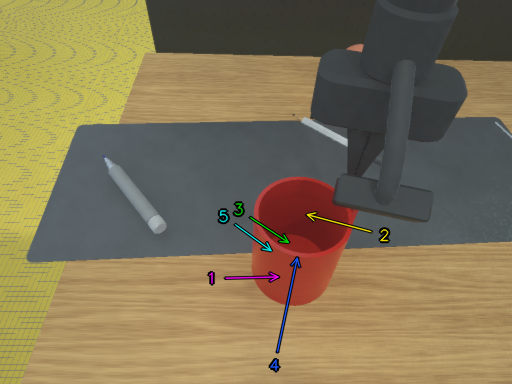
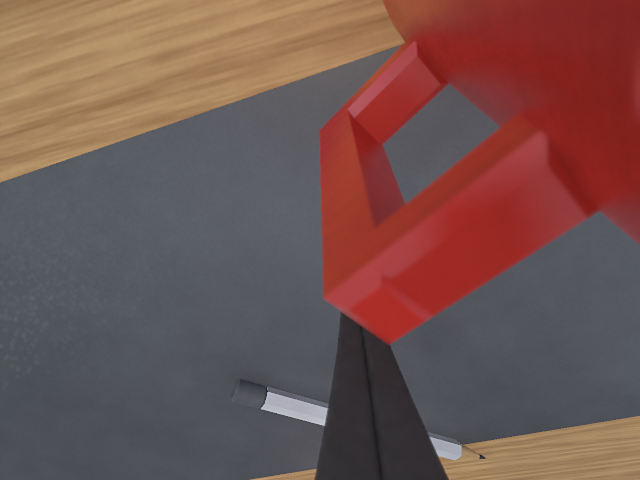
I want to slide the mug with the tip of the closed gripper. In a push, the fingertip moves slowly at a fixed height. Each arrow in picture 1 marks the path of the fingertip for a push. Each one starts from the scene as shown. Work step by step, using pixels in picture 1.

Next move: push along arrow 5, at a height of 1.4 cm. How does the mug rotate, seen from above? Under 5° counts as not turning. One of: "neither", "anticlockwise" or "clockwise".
Center of mass: (300, 244)
Path: (235, 224) to (270, 250)
Looking along the push, its line passes 1.1 cm right of the center of mass.
Pushing on the right turns it counterclockwise.
Answer: anticlockwise

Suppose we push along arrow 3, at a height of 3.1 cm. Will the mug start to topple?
Center of mass: (300, 244)
Path: (250, 217) to (288, 242)
The push is 3.1 cm up, and the edge of the base is 3.7 cm past the center of mass.
Tipping takes table friction over about 1.2, and most tables have less.
Answer: No.
